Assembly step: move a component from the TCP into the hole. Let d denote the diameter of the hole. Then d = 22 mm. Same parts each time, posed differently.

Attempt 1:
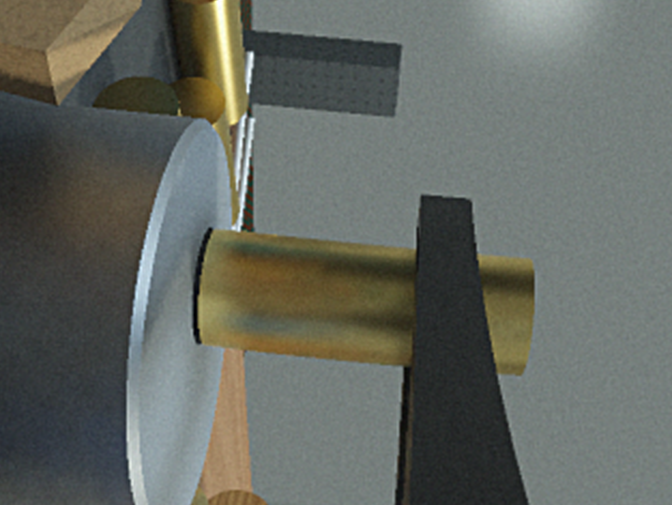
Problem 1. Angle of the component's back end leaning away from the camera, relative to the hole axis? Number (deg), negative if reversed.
0
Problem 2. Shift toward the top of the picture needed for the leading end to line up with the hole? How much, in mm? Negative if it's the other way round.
0.0
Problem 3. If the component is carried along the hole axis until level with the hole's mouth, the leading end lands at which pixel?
(205, 286)
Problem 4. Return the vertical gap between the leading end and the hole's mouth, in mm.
1.1 mm

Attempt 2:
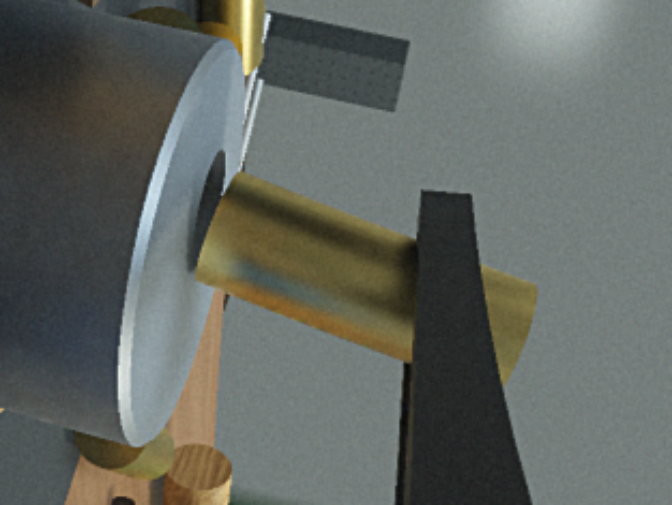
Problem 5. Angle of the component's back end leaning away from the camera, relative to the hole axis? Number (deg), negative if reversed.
1
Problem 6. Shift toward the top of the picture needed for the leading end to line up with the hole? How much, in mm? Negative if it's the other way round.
3.1
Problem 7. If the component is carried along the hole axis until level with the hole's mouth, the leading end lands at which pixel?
(202, 222)
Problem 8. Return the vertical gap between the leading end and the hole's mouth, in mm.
3.1 mm

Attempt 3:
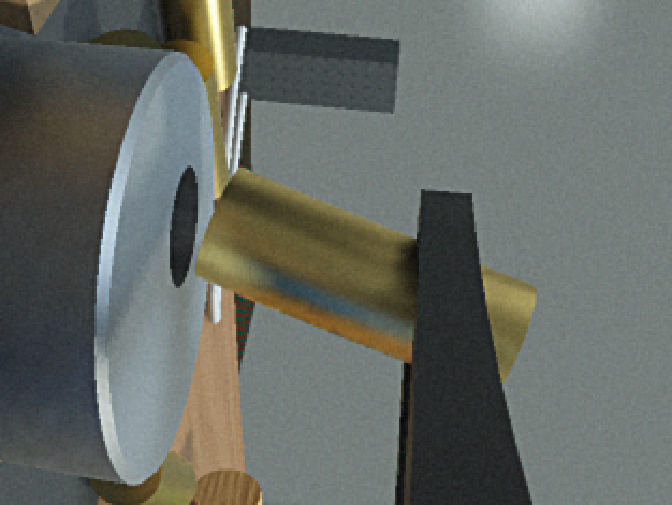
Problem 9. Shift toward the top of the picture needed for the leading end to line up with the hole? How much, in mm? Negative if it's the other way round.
-1.6
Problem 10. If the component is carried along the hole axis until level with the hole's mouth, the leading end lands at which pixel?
(189, 218)
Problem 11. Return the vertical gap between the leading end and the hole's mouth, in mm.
5.7 mm

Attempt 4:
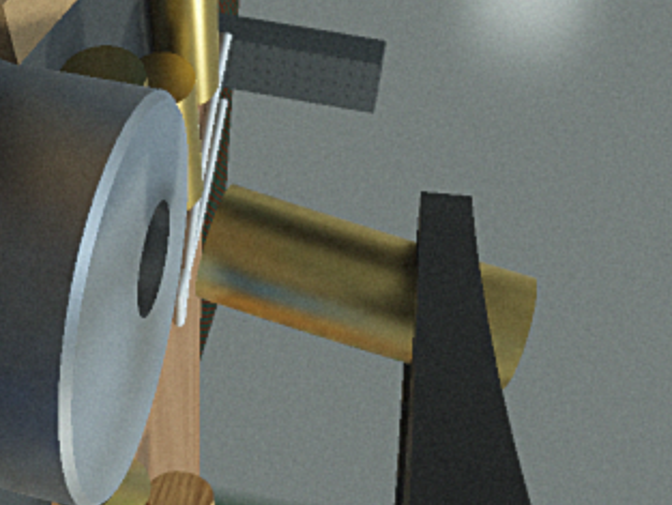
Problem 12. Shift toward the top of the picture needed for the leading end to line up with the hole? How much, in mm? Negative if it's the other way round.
-5.5
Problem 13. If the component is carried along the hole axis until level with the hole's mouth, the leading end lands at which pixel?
(160, 229)
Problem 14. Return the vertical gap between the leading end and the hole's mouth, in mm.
10.4 mm

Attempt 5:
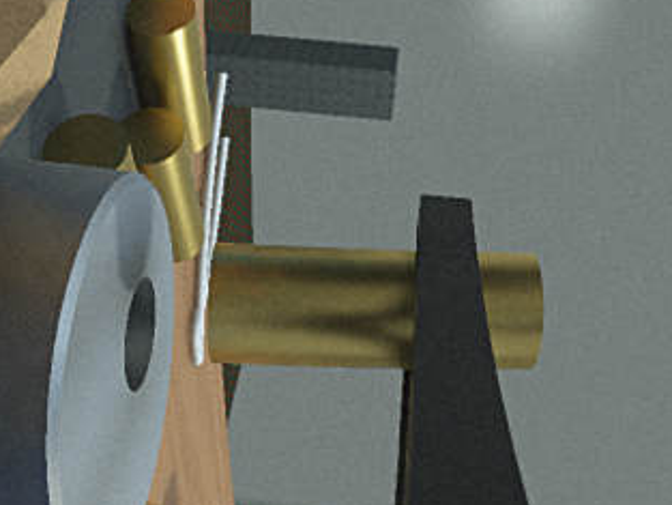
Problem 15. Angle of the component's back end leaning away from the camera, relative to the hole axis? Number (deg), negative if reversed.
4
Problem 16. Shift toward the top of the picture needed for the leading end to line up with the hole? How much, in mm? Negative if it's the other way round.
-7.5
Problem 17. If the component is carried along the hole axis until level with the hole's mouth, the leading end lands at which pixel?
(139, 293)
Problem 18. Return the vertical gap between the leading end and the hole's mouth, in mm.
14.0 mm

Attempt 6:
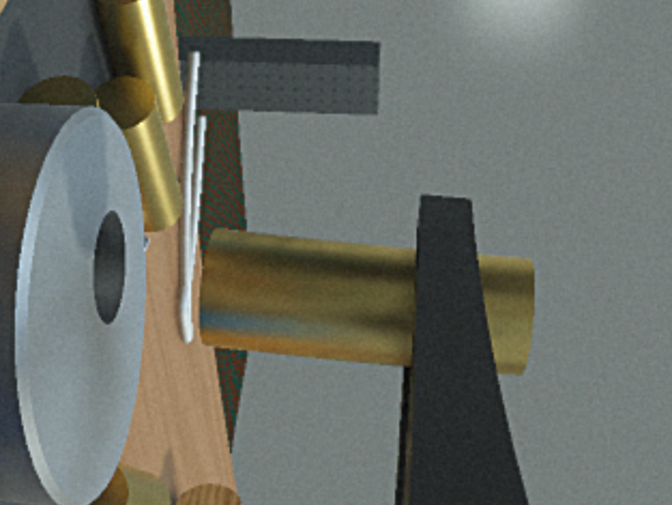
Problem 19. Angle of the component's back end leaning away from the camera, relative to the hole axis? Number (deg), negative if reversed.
0
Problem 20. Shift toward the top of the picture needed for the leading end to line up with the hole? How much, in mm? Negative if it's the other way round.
2.5
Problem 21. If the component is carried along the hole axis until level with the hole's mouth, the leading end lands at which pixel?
(102, 280)
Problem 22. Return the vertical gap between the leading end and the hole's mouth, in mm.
21.0 mm

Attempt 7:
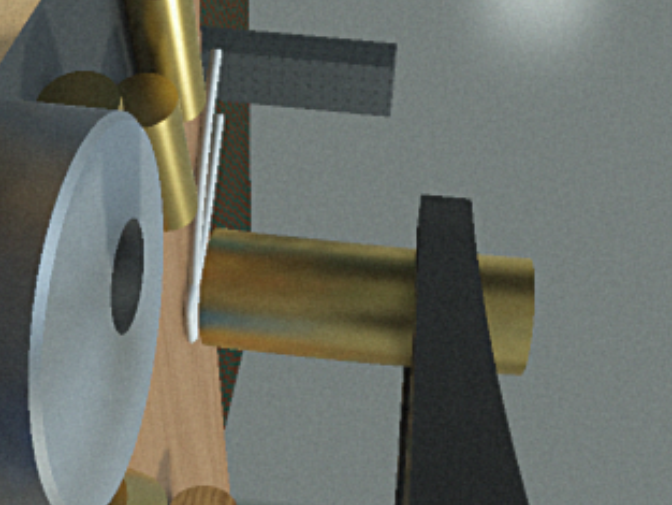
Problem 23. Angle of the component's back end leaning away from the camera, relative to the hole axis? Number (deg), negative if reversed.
0
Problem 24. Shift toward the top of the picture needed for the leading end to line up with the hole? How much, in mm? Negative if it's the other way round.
0.0
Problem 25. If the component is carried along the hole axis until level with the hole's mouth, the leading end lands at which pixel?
(128, 276)
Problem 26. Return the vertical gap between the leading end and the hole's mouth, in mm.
16.0 mm

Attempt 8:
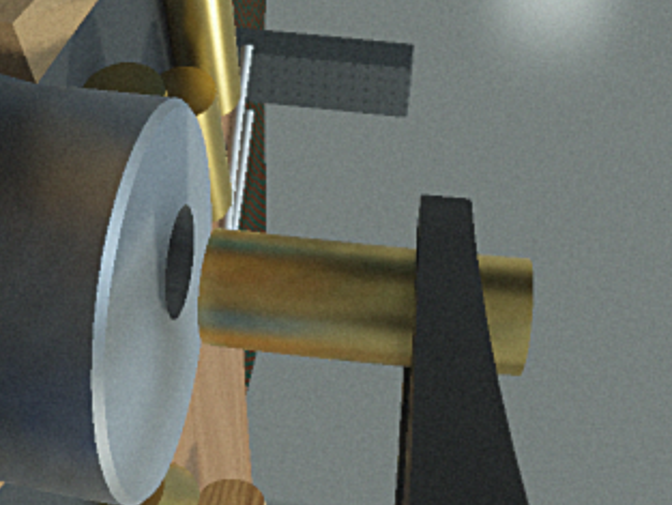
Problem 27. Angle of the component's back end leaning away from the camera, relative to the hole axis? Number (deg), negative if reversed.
0
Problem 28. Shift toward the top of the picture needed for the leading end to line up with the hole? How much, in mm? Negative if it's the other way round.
3.7
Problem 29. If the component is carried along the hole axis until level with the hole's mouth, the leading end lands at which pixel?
(174, 281)
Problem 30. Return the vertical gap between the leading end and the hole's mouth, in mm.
7.0 mm
